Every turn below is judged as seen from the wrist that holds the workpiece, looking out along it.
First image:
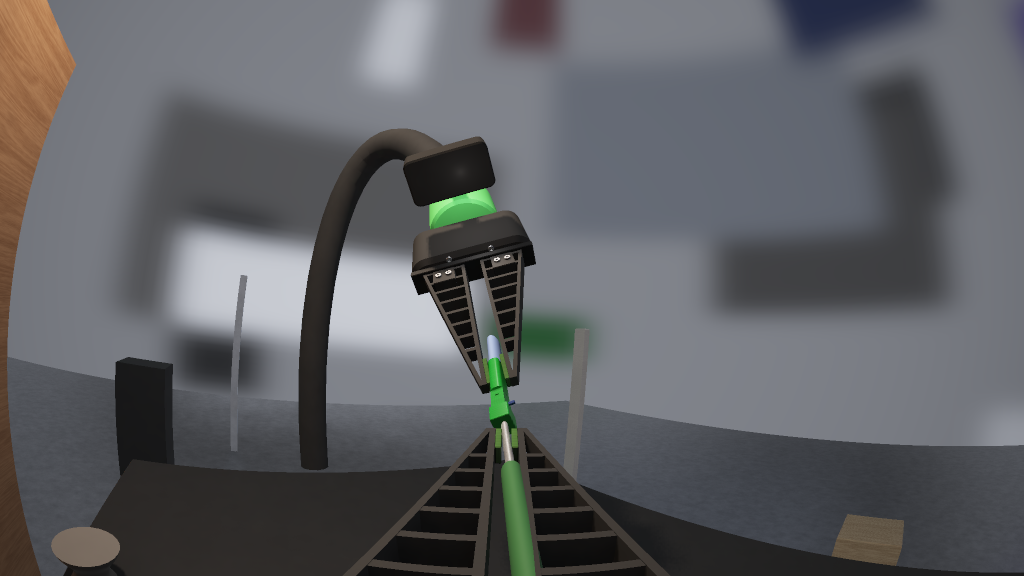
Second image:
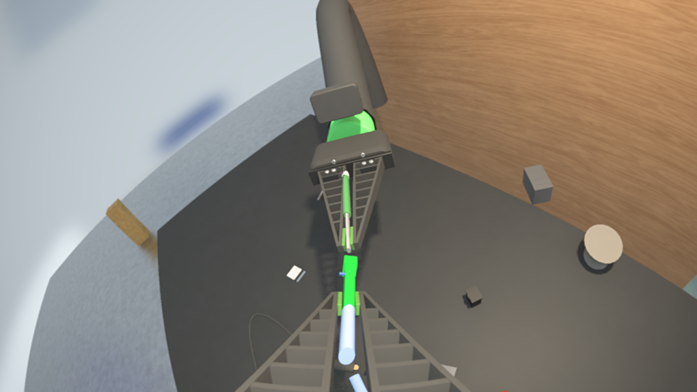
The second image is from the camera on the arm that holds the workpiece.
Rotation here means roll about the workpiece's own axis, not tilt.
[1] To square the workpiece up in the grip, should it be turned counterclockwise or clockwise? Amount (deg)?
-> Counterclockwise, 7.8 degrees
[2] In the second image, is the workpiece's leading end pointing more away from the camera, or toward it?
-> Away
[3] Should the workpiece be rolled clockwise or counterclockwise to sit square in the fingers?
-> Counterclockwise
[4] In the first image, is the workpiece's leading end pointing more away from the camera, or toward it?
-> Toward
